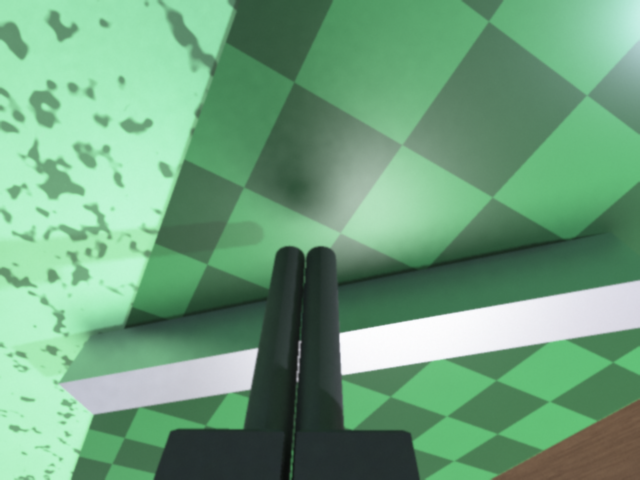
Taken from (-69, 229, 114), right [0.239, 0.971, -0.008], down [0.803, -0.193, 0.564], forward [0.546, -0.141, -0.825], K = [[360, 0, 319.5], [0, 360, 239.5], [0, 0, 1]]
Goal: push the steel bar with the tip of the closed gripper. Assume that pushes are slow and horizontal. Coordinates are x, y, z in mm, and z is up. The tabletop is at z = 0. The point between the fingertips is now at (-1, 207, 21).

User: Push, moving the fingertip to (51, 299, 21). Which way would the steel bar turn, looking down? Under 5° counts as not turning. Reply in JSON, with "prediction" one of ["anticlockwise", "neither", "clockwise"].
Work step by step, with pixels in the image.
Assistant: The push goes from (305, 258) to (585, 321).
In the image, it goes mostly right.
The center of mass is at (328, 331). Projected to the push's height, it's at (328, 347).
The push's line passes above the center of mass.
Pushing right, above the center of mass, turns it clockwise.
Answer: {"prediction": "clockwise"}
